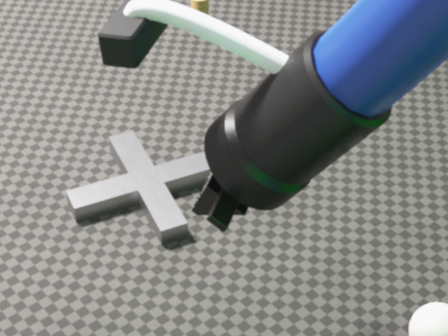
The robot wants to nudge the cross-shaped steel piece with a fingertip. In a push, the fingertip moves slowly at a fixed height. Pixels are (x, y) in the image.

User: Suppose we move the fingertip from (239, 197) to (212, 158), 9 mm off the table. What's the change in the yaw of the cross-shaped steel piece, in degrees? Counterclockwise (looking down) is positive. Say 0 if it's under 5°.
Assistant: 14
